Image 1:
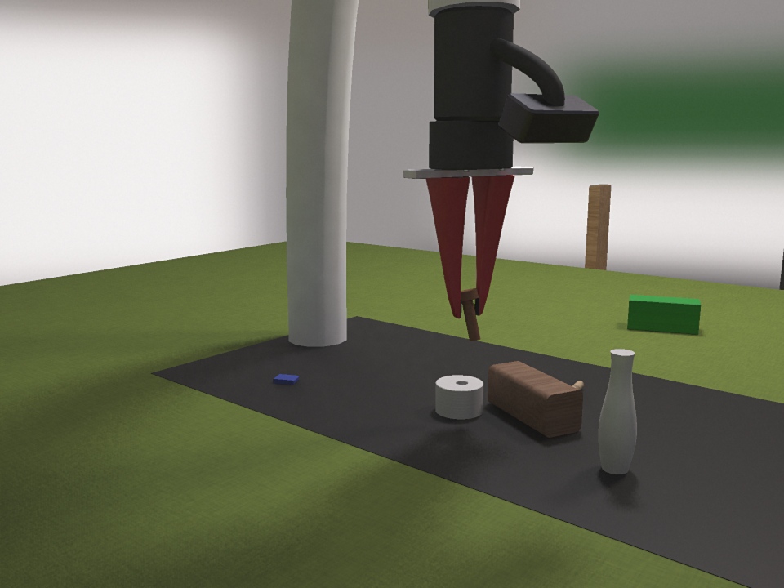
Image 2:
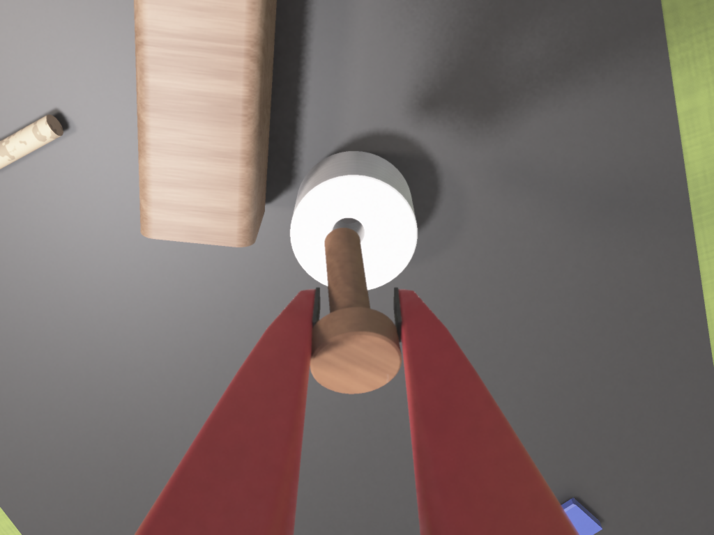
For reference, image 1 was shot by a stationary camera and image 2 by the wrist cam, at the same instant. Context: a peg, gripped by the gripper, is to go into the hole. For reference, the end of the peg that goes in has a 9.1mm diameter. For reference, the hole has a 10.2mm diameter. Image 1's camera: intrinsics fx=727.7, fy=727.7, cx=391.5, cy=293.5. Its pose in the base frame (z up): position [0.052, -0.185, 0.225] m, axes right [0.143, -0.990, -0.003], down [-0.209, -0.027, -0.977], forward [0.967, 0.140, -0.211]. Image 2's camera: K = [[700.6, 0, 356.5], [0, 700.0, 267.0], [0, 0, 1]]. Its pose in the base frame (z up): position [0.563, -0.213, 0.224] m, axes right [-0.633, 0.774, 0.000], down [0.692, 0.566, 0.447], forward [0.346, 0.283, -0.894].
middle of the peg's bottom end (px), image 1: (475, 340)
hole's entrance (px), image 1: (461, 382)
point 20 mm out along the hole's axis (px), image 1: (462, 359)
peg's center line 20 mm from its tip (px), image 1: (470, 315)
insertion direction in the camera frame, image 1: [0.00, 0.98, 0.21]
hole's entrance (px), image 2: (348, 233)
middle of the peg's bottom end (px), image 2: (342, 242)
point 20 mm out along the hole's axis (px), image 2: (347, 261)
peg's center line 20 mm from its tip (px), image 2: (348, 296)
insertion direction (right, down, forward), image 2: [0.00, -0.45, 0.89]
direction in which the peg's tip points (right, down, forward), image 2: [-0.09, -0.65, 0.76]
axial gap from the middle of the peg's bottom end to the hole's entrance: 0.040 m
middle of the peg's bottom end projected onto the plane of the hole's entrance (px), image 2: (344, 186)
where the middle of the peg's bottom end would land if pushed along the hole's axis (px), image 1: (474, 387)
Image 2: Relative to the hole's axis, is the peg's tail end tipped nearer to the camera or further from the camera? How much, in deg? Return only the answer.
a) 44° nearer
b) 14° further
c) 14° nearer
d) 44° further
b
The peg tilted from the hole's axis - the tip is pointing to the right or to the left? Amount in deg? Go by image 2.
left, 6°
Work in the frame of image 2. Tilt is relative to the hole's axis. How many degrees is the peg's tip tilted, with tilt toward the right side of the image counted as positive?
-6°
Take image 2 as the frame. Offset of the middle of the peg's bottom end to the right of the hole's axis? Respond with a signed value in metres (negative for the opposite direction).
-0.002
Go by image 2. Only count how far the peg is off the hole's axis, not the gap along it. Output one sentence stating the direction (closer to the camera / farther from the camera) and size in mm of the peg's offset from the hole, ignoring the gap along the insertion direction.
The peg is 15 mm closer to the camera.
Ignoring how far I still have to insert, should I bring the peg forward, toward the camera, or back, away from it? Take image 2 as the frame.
I should bring it back.
